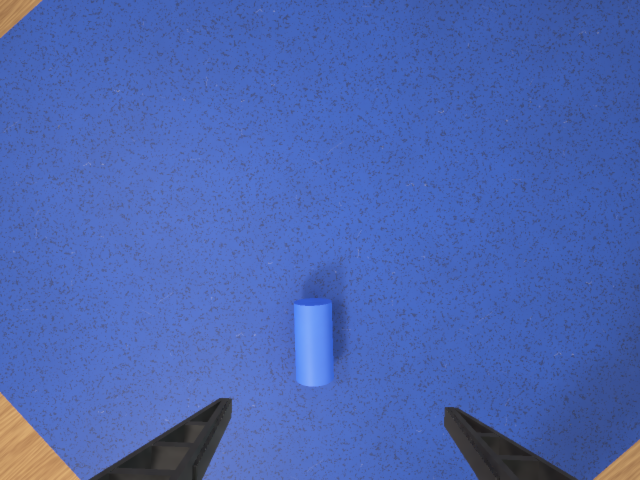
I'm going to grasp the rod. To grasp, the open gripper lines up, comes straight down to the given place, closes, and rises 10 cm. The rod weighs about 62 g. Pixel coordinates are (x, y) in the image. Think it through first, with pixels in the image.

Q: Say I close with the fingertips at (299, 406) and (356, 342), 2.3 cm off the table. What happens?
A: Way in: clear.
The fingers overlap it by 1.2 cm from their tips.
They meet a corner or a slope.
That's too steep for friction to hold.
Answer: It slips out as the fingers close.
